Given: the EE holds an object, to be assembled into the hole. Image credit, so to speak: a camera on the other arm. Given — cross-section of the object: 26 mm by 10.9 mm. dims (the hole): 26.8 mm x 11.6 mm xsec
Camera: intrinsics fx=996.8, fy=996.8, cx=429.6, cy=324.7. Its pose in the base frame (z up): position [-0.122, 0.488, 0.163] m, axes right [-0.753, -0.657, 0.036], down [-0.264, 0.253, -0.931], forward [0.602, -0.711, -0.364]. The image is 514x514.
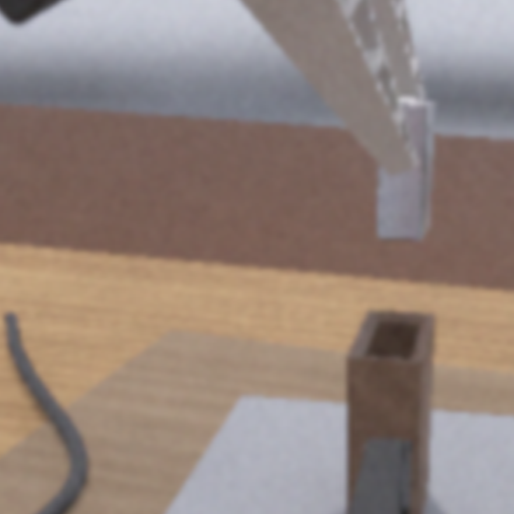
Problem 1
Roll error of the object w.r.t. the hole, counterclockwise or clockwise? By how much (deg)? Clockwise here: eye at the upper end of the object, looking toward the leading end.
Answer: counterclockwise, 2 deg

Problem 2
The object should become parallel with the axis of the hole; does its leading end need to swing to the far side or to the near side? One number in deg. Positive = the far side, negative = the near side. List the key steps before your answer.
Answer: If it were straight, the object would be seen about 74° from end-on
It's seen about 83° from end-on
Its upper end leans 83 - 74 = 9° to the far side, so its leading end points to the near side
Answer: 9

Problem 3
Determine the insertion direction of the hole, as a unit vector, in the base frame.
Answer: [0.00, 0.00, -1.00]

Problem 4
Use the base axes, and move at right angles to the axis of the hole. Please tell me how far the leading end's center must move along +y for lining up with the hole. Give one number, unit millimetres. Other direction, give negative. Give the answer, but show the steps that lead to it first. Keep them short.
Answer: Move right ≈ -2.0 mm, along [-0.74, -0.67, 0.00]
Move to the far side ≈ -7.5 mm, along [0.67, -0.74, 0.00]
y: -2.0 × -0.67 + -7.5 × -0.74 = 6.9 mm
Answer: 6.9

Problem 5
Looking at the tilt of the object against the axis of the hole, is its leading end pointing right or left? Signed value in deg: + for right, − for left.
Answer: -1

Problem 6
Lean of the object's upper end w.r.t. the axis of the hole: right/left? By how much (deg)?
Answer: right, 1 deg

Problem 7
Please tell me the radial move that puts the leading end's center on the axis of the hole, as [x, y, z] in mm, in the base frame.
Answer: [-3.6, 6.9, 0.0]

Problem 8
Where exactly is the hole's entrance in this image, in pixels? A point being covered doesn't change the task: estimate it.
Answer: (393, 333)

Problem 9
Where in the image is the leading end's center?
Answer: (404, 233)

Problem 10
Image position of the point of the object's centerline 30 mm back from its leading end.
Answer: (409, 109)

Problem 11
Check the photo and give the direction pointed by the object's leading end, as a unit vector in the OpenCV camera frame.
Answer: [-0.05, 0.98, 0.21]

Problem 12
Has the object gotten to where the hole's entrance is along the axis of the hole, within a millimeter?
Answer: no

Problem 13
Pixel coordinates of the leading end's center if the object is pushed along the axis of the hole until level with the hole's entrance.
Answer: (401, 323)

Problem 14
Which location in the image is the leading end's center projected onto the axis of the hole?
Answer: (395, 242)

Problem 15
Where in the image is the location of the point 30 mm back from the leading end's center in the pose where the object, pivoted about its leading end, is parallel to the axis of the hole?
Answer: (407, 111)
